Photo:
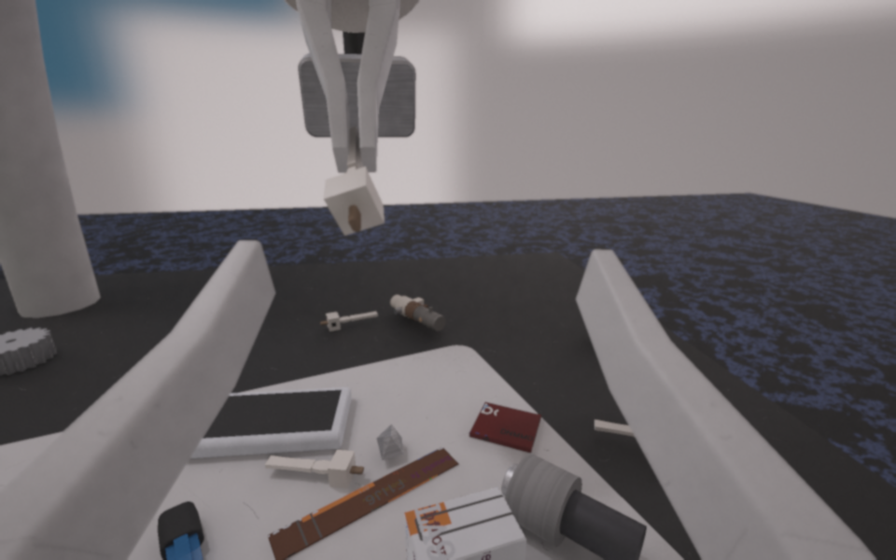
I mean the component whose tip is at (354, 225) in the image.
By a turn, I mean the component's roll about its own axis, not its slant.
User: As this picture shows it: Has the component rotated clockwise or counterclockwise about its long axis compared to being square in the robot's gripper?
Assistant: Counterclockwise

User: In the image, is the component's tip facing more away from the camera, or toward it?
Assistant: Toward
